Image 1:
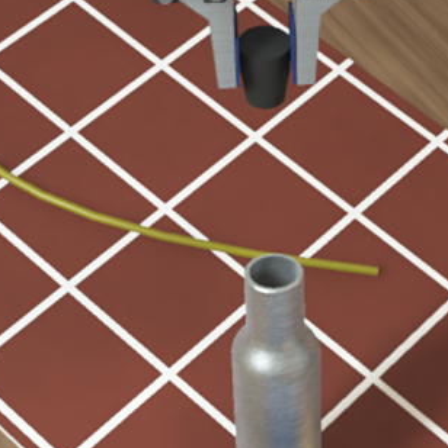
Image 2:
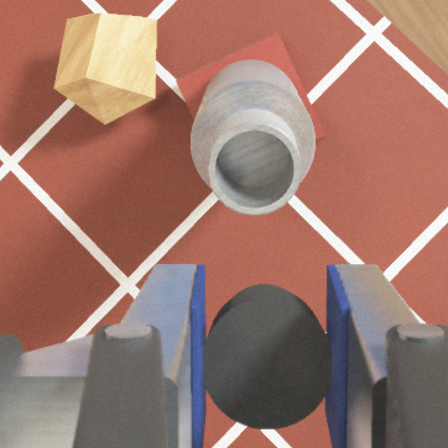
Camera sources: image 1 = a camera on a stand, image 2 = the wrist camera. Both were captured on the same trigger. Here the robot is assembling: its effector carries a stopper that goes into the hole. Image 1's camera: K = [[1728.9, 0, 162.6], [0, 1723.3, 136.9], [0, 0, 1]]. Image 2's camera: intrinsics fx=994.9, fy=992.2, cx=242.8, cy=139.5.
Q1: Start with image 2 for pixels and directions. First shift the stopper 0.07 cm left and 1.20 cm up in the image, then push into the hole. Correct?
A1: No. Swing the stopper's tail end 7° down in the image, pivoting on its leading end. Then make that move, and guide it straight in.
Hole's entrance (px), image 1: x=273, y=271
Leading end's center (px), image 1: x=265, y=95
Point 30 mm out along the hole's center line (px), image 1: x=271, y=201
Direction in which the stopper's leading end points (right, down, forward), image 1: [0.05, 0.73, 0.68]
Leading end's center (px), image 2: x=264, y=326
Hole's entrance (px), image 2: x=254, y=169
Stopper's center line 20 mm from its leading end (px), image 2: x=267, y=359
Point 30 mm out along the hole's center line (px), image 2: x=256, y=199
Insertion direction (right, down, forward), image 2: [0.00, -0.15, 0.99]
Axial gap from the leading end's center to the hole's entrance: 6.37 cm
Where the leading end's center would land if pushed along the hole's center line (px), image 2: x=258, y=225
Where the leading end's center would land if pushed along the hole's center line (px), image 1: x=269, y=249
